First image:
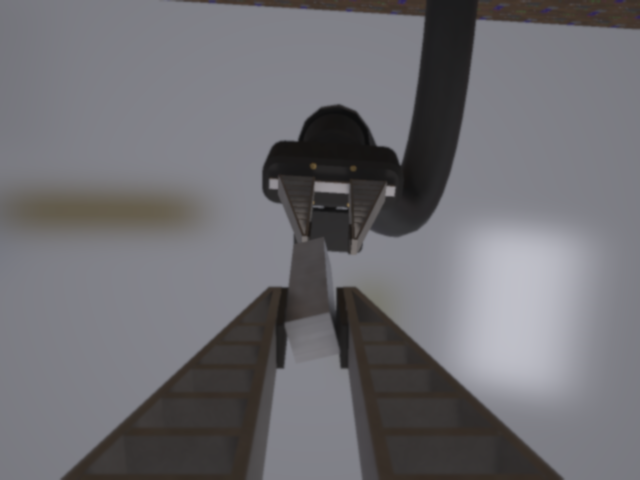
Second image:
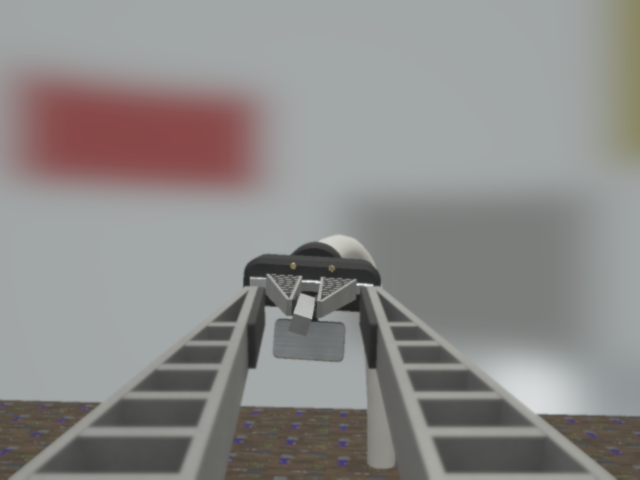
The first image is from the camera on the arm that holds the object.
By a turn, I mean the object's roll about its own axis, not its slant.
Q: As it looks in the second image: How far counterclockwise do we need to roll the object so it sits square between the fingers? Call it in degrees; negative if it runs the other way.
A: 14.3
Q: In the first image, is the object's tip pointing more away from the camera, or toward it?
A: Away
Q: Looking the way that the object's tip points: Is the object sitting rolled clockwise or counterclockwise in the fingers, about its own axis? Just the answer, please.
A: Counterclockwise
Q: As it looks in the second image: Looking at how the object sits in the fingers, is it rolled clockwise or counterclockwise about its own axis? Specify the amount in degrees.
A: Clockwise, 14.3°
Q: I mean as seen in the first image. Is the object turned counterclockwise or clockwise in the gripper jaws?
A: Counterclockwise
